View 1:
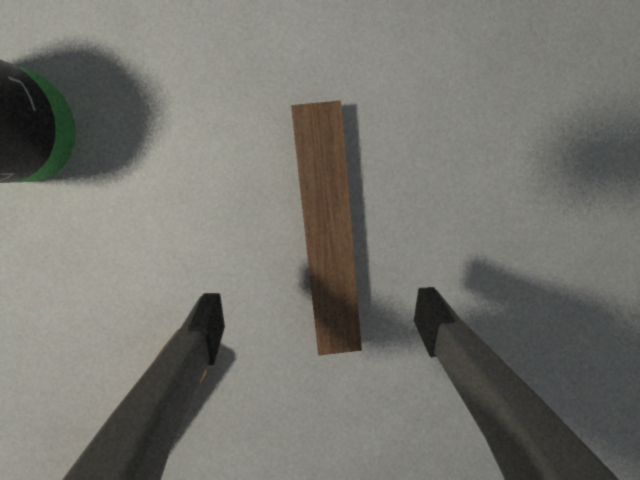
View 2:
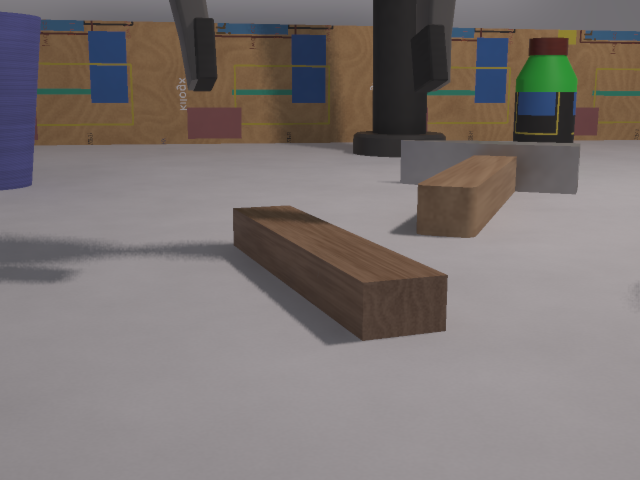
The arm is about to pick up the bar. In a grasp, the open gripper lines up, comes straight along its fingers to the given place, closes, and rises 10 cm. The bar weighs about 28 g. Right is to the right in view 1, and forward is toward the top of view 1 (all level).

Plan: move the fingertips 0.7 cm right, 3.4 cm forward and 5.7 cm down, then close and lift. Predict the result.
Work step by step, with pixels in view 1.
Open fingertips: [256, 206] and [397, 203]
Their height above the table: 0.6 cm
Way in: clear.
The fingers overlap it by 1.1 cm from their tips.
Width at the pads: 2.4 cm
Once gripped, the pads press on it head-on.
Weight: about 28 g
Center of mass: [327, 233]
The pads can hold that.
Answer: It's held firmly, and lifts cleanly.

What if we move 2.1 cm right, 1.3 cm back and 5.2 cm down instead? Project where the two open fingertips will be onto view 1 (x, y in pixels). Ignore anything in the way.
[284, 296] and [421, 292]

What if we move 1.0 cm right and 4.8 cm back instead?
[252, 421] and [432, 413]

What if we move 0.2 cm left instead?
[218, 310] and [410, 304]

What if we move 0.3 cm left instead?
[214, 310] and [407, 304]
